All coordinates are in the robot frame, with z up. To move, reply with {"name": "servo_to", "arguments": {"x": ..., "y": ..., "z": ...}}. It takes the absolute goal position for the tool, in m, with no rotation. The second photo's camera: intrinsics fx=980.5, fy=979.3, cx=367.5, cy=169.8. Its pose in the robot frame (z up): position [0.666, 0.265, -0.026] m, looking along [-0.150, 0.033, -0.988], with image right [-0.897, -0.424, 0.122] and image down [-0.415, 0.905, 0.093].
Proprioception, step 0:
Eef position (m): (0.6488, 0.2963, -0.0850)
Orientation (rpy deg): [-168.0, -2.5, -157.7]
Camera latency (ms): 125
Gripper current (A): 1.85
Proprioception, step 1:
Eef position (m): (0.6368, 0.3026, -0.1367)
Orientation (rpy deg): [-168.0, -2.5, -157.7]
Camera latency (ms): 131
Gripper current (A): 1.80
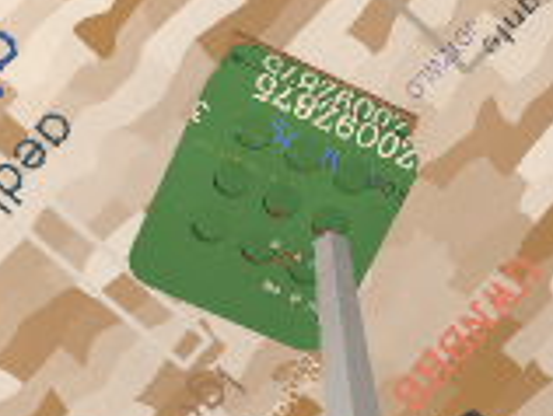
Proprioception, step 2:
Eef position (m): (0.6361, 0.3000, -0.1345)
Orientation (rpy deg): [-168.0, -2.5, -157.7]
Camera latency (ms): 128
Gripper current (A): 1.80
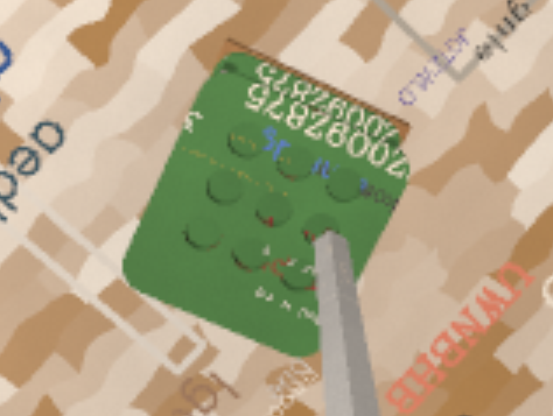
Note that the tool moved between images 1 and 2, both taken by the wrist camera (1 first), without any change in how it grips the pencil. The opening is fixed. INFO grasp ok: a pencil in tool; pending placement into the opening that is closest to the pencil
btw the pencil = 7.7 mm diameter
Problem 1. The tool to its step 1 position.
{"name": "servo_to", "arguments": {"x": 0.6368, "y": 0.3026, "z": -0.1367}}
